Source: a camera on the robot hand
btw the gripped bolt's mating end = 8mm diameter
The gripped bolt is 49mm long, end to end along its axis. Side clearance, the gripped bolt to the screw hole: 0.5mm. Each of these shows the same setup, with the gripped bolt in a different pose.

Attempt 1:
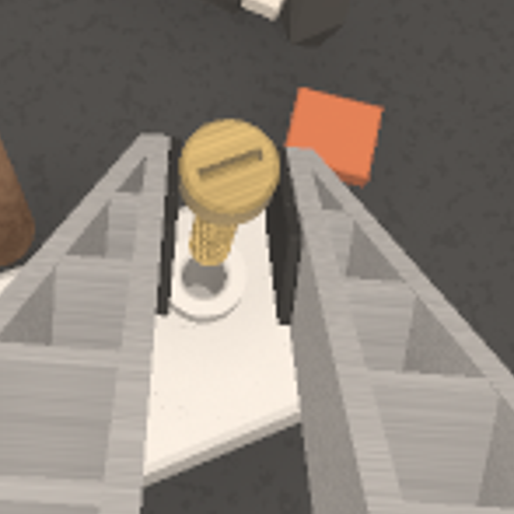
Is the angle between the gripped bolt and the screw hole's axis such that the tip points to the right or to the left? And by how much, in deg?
0 deg
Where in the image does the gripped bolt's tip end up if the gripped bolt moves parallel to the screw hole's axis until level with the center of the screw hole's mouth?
[204, 265]

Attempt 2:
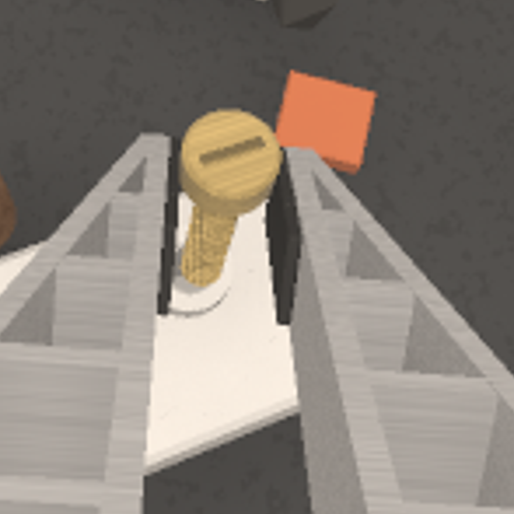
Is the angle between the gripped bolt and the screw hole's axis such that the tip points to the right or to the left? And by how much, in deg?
Left, 2 deg
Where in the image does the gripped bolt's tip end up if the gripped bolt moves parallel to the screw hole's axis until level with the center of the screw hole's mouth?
[198, 275]

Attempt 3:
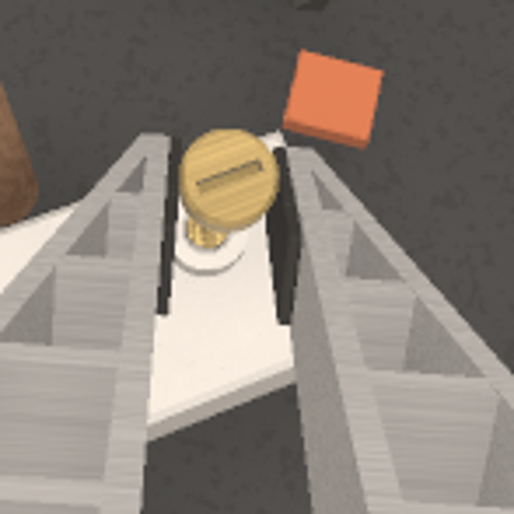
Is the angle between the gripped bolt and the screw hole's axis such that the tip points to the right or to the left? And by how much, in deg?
Left, 2 deg
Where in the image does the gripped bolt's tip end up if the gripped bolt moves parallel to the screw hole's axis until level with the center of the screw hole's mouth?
[202, 246]

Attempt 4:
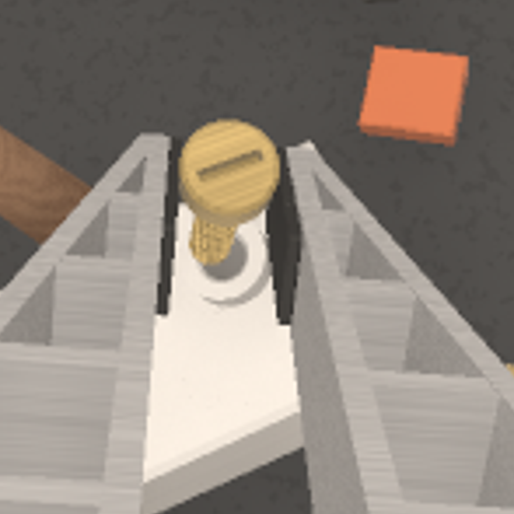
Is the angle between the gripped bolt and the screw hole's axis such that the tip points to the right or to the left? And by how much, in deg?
Left, 20 deg
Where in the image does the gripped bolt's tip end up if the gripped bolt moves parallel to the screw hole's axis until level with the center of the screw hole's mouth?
[212, 248]

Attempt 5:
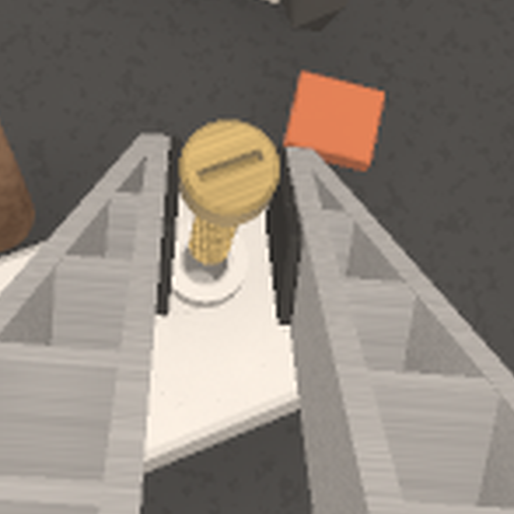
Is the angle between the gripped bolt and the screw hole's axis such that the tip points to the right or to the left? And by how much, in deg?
0 deg
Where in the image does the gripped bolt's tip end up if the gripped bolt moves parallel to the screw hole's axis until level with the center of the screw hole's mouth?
[205, 259]

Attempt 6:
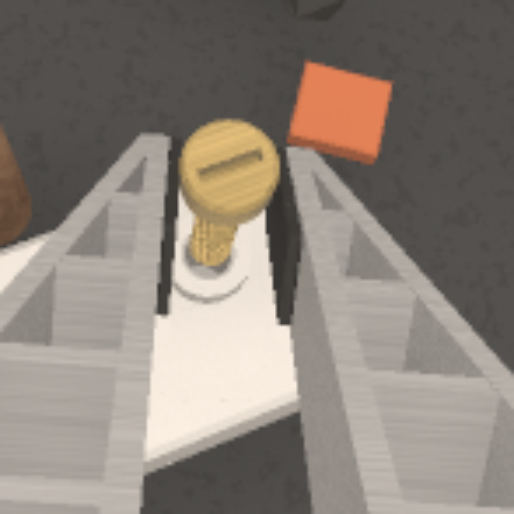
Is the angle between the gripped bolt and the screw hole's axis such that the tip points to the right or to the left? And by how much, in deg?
0 deg
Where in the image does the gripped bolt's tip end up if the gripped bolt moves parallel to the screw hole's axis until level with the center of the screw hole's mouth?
[208, 250]

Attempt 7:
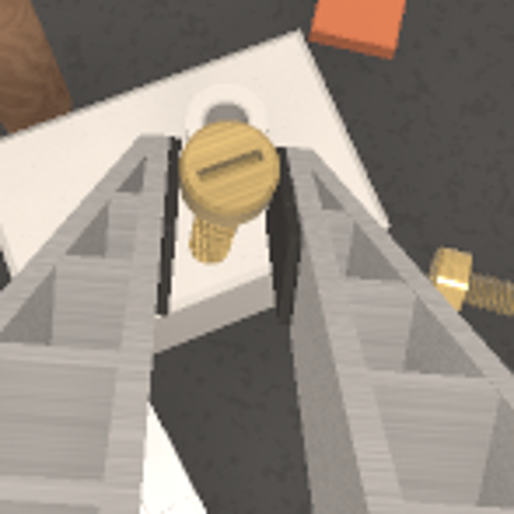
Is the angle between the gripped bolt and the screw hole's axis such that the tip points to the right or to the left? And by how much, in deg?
Left, 4 deg
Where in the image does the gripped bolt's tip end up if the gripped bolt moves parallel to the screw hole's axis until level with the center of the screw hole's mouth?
[209, 259]

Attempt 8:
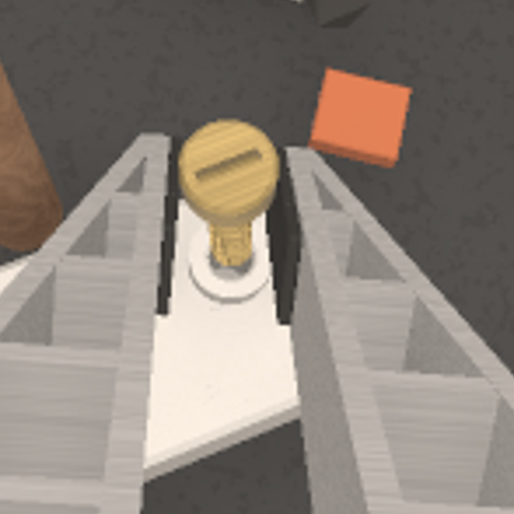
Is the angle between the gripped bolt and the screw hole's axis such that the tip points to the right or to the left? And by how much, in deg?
Right, 4 deg
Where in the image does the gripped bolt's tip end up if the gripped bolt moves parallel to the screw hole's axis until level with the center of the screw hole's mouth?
[228, 262]
